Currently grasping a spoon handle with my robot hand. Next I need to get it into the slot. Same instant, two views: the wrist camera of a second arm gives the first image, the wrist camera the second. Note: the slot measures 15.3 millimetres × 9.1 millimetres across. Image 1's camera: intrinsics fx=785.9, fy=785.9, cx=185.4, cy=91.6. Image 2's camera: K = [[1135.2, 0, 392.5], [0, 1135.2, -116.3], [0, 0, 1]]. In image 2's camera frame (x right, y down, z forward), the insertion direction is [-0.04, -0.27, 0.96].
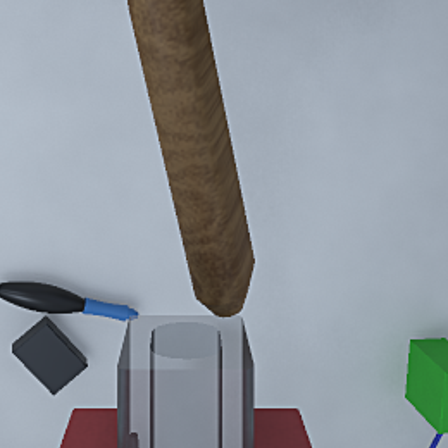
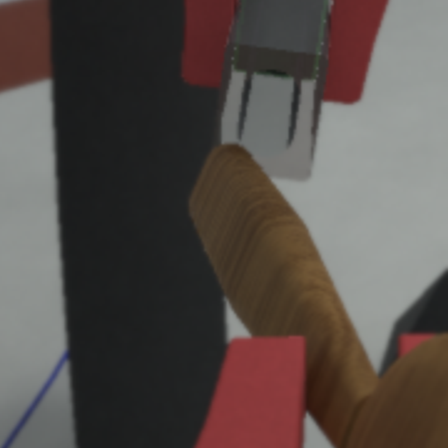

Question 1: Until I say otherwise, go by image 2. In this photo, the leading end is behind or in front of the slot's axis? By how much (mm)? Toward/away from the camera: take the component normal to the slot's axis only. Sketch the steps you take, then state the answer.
Image 2: leading end at x=217, y=179, slot at x=268, y=113
Image 1: leading end at x=230, y=300, slot at x=185, y=339
Let g be the gap along the axis, d the offset away from image 2's camera, and s the offset to the right in image 2
s ≈ -6.1 mm
In image 2 it looks 11.1 mm out along the axis: 0.46 g + 0.89 d + 0.03 s = 11.1
In image 1 it looks 5.4 mm out along the axis: 0.95 g + 0.3 d + 0.01 s = 5.4
Solving: g = 2.1 mm, d = 11.6 mm
Answer: Behind, 11.6 mm

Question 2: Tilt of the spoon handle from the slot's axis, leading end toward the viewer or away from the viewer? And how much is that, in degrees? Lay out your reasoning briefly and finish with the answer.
Leading end at x=217, y=179
50 mm back along its center line: x=275, y=277
If it were straight, that would be at x=170, y=404
The difference has a component of 119.5 px toward the viewer
At about 7.37 px/mm, that's 119.5 / 7.37 = 16.2 mm
Its tail end leans asin(16.2 / 50) = 19° that way, so its leading end points away from the viewer
Answer: Away, 19°

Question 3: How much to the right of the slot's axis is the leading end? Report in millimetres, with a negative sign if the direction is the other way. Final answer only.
-6.1

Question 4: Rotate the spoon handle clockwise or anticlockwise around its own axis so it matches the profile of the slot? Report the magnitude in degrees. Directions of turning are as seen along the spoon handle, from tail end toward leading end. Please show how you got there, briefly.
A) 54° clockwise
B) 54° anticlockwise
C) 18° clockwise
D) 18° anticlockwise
Across its leading end, its midline runs from x=207, y=203 to x=227, y=155
Matched to the slot, that would run from x=214, y=205 to x=220, y=153
So it's rolled about 18° clockwise
Answer: D

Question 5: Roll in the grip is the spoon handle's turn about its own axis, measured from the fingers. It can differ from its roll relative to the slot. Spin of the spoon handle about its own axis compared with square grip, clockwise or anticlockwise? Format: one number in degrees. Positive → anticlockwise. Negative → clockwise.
-24

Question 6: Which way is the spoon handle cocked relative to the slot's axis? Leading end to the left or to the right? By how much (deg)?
Left, 11°

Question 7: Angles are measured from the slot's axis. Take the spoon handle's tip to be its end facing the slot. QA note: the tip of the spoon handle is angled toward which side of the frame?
Left
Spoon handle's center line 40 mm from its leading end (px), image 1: x=174, y=39
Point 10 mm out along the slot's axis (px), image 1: x=185, y=262
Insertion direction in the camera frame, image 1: [0.00, 1.00, 0.00]
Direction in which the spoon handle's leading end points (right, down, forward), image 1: [0.20, 0.93, 0.32]
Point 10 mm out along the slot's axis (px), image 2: x=264, y=145
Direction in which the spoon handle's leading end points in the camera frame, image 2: [-0.28, 0.02, 0.96]
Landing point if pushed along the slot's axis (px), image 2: x=219, y=172
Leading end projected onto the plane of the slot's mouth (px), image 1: x=230, y=314
